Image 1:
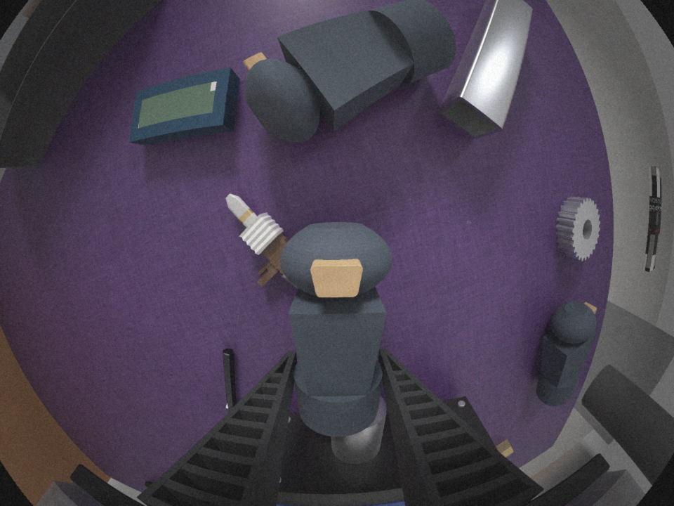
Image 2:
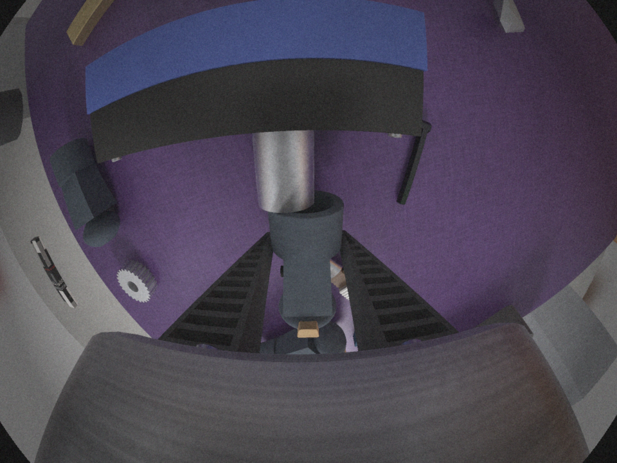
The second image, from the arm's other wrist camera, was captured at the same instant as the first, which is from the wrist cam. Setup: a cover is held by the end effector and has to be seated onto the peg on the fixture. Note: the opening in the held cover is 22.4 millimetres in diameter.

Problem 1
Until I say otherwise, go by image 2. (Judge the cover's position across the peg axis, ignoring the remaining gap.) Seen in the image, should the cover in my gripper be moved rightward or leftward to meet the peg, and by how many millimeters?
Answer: Leftward, 7 mm
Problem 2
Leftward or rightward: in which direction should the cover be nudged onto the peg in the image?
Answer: Leftward
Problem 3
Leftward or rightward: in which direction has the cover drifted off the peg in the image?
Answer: Rightward
